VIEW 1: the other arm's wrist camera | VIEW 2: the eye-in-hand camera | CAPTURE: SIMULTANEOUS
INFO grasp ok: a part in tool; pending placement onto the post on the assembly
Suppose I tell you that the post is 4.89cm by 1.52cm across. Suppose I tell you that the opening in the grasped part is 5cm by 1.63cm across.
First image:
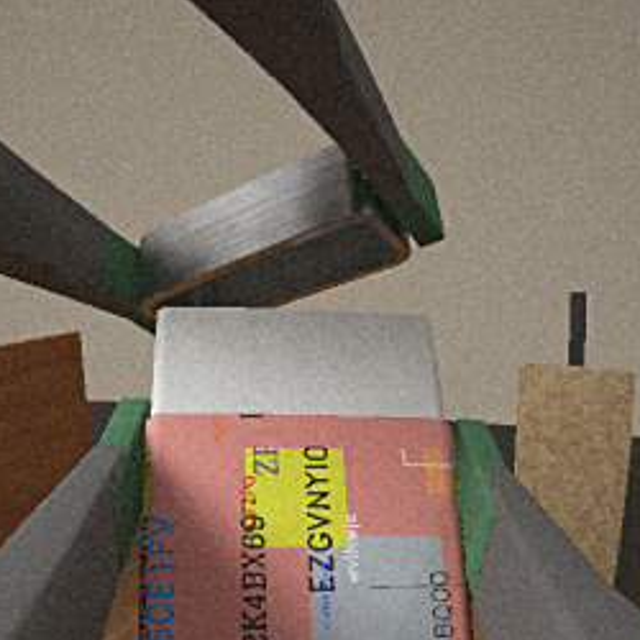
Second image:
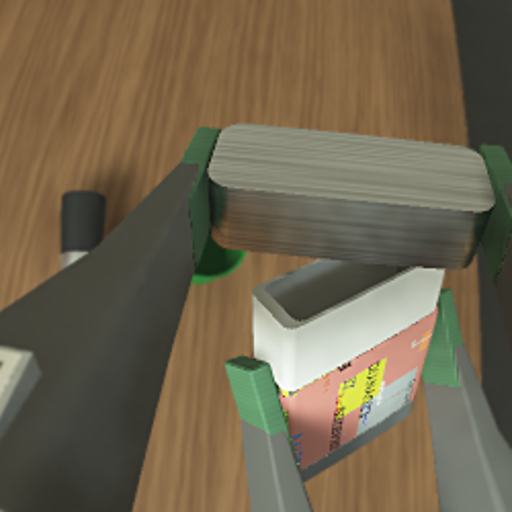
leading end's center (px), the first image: [268, 281]
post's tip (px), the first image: [293, 332]
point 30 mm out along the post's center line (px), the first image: [287, 211]
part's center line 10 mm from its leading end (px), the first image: [265, 238]
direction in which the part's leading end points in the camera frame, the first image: [0.06, 0.97, -0.22]
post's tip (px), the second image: [358, 267]
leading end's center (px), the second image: [344, 225]
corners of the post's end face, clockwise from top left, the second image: [247, 289], [410, 217], [454, 247], [288, 332]
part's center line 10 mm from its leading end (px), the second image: [350, 189]
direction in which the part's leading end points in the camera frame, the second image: [-0.08, 0.77, 0.63]
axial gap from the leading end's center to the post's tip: 12.6 mm
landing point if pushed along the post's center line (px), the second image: [340, 271]
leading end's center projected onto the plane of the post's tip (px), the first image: [270, 336]

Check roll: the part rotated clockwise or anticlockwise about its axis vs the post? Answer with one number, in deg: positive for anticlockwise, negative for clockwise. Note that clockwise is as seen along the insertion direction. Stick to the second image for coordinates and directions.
-39.4

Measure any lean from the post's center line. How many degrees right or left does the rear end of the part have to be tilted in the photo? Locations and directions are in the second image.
3.1° left.

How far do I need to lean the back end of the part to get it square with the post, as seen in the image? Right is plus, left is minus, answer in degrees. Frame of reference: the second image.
-3.1°

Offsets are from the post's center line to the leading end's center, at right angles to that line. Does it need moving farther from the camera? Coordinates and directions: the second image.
Yes.

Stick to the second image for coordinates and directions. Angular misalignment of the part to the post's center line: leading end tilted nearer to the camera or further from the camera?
further

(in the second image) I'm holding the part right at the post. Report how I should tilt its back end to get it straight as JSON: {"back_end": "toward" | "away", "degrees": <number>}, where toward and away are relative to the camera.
{"back_end": "away", "degrees": 7.5}

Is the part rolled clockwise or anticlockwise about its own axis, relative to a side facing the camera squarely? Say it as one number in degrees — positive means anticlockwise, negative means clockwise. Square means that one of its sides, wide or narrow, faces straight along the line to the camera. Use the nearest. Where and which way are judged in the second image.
5.6

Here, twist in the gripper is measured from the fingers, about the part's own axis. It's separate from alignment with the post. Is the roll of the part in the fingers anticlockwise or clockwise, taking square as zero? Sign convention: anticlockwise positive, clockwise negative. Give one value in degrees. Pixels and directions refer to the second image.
-0.2

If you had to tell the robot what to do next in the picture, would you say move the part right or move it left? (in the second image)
I'd say move it right.

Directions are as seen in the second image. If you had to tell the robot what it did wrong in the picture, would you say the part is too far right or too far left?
I'd say it's too far left.

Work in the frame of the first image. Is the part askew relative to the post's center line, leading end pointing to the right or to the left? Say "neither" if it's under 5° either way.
neither

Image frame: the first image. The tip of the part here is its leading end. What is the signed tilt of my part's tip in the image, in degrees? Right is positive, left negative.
2.0°
